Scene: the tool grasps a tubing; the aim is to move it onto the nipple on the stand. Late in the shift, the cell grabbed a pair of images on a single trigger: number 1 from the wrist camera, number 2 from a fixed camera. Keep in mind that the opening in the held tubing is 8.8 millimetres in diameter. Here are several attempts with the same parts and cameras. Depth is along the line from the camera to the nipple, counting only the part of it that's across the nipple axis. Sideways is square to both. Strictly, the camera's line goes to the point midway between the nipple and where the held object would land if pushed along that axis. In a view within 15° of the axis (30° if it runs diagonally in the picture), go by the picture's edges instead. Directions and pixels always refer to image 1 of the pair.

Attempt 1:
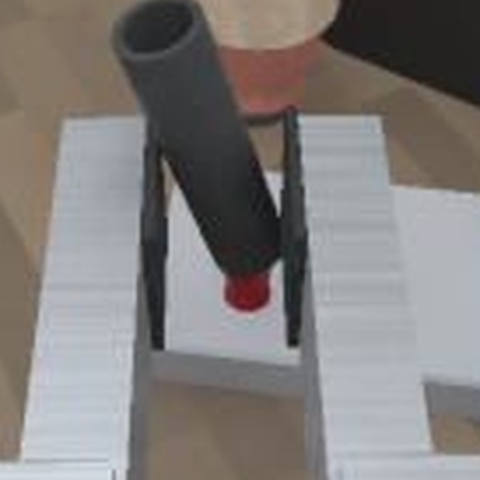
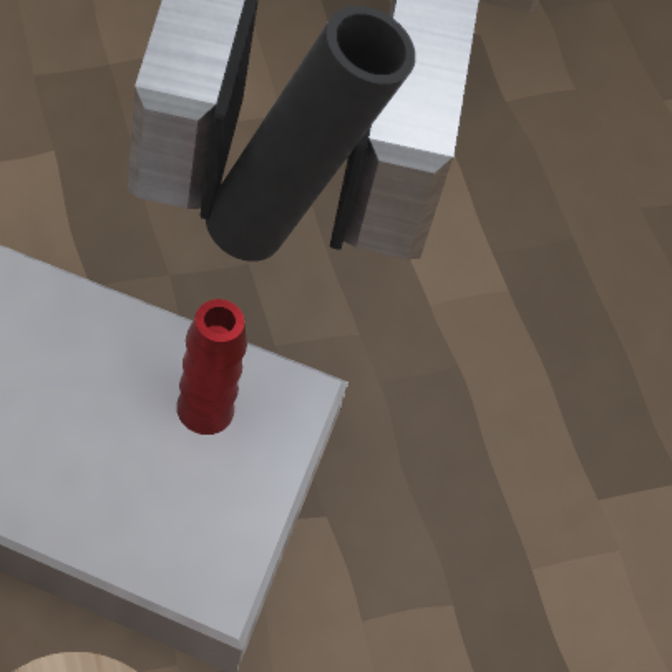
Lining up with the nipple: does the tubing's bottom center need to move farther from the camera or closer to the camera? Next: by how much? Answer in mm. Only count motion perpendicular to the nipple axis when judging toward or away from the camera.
farther, 13 mm
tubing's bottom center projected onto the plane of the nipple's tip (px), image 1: [249, 262]
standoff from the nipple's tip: 3 mm

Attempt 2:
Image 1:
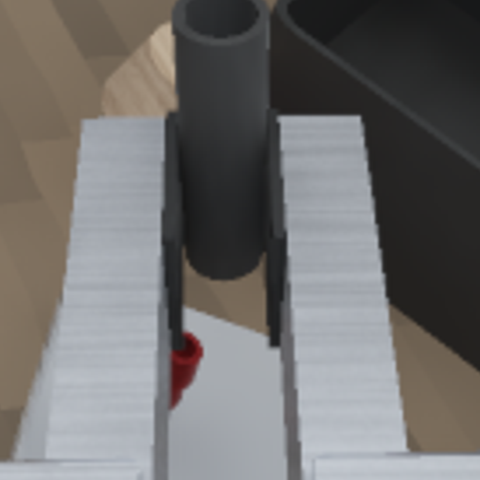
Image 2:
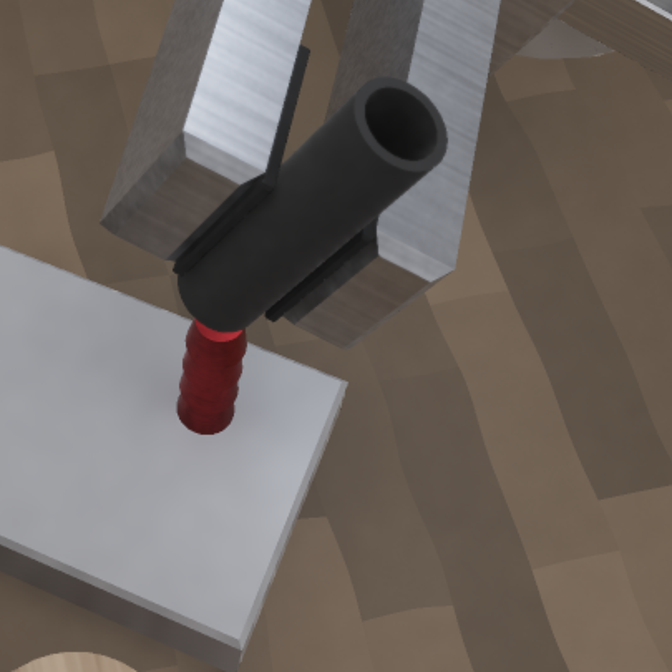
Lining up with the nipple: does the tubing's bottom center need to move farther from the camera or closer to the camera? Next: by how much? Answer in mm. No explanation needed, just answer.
closer, 6 mm
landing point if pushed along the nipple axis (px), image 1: [185, 316]
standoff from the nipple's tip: 16 mm

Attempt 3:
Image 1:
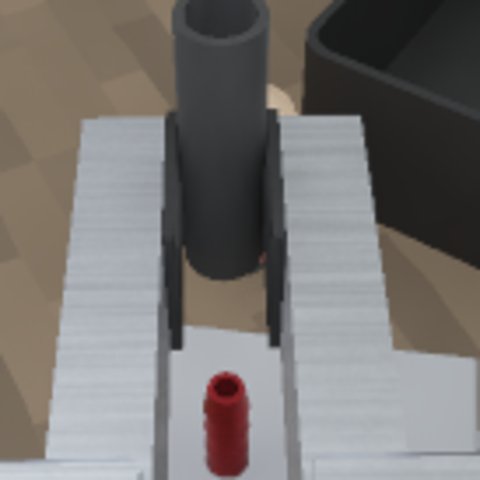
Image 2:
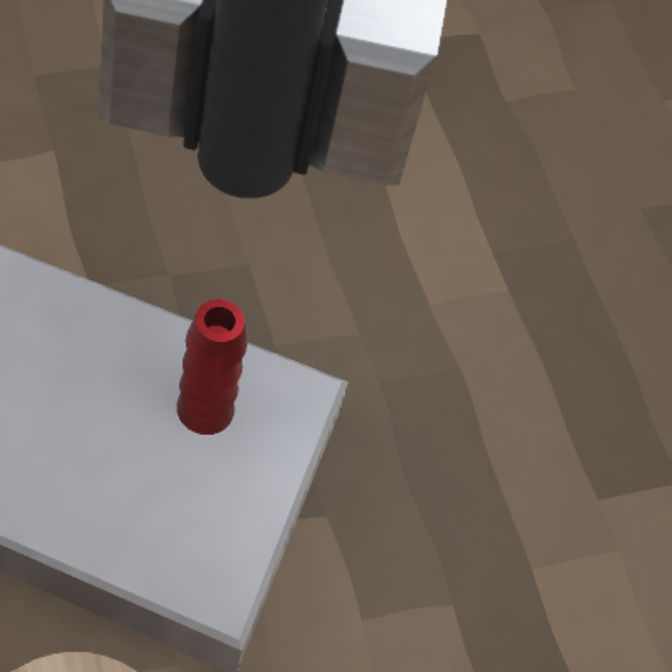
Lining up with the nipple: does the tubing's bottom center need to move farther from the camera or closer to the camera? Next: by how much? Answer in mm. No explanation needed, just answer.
0 mm
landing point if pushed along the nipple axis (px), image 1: [226, 387]
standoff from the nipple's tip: 36 mm
